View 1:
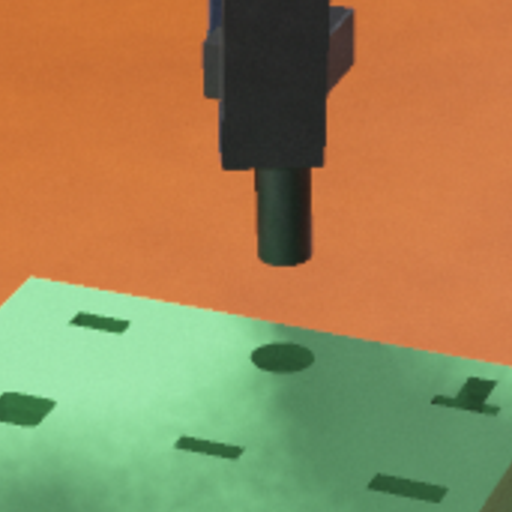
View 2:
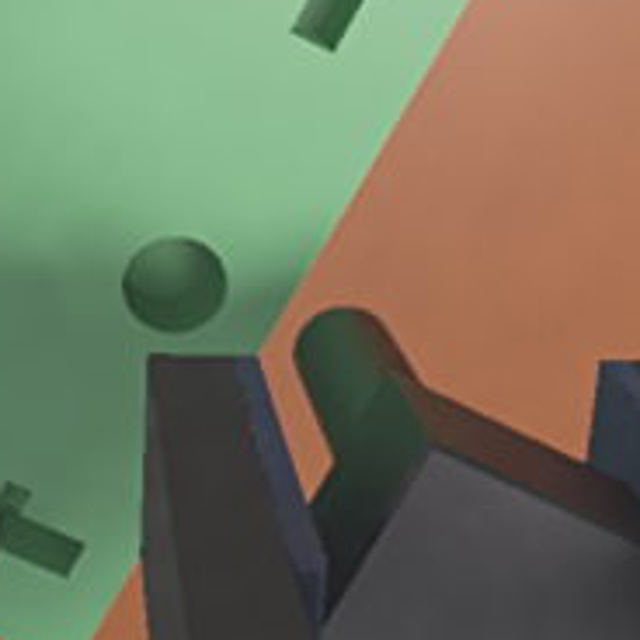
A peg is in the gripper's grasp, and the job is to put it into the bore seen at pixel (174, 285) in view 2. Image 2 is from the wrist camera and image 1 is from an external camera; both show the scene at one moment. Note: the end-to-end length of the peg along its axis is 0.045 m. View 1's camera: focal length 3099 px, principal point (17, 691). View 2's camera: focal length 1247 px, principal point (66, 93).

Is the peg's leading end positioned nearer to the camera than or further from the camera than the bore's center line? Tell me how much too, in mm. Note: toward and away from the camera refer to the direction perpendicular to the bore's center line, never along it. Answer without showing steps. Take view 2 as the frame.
Further, 7 mm
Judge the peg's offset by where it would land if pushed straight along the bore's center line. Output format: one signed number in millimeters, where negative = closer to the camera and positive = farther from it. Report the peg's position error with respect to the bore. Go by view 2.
7
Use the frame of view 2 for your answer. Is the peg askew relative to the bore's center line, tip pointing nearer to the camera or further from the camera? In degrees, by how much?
Further, 3°
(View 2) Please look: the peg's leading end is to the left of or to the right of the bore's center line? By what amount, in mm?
Right, 14 mm
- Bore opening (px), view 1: (282, 357)
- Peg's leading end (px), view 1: (285, 254)
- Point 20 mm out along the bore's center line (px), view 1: (284, 258)
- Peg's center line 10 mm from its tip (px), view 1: (283, 204)
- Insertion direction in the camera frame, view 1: [0.03, 0.83, 0.56]
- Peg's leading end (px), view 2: (343, 352)
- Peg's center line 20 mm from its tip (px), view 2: (392, 448)
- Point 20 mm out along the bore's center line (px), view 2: (193, 369)
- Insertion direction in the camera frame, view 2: [0.00, -0.25, 0.97]
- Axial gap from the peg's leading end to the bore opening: 13 mm
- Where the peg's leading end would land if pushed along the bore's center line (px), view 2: (317, 300)
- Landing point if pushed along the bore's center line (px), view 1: (283, 316)
